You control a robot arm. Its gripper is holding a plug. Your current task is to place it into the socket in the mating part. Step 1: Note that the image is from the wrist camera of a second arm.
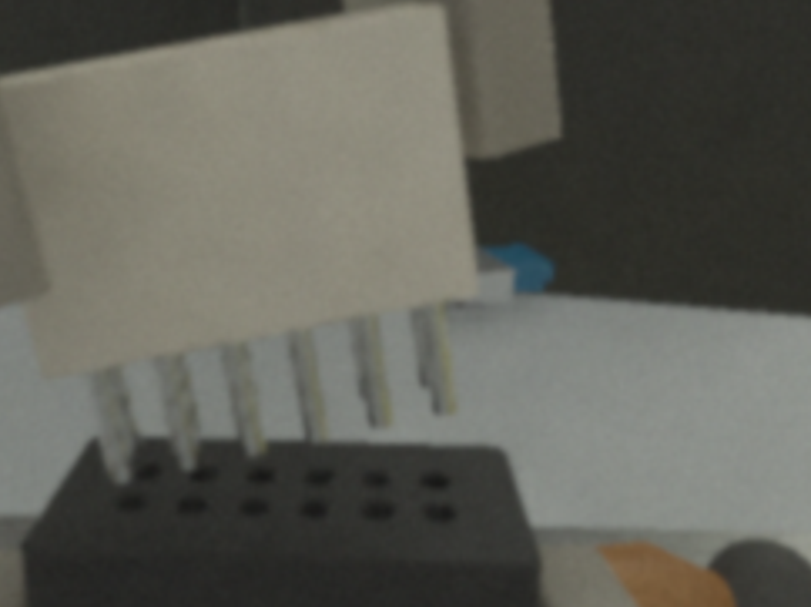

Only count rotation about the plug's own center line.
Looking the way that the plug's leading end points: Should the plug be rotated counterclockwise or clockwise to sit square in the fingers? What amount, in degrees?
counterclockwise, 23°

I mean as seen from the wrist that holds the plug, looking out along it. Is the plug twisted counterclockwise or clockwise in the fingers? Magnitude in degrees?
clockwise, 23°

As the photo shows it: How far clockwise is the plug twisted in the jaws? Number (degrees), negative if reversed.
23

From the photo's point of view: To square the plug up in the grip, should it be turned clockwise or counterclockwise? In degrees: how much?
counterclockwise, 23°
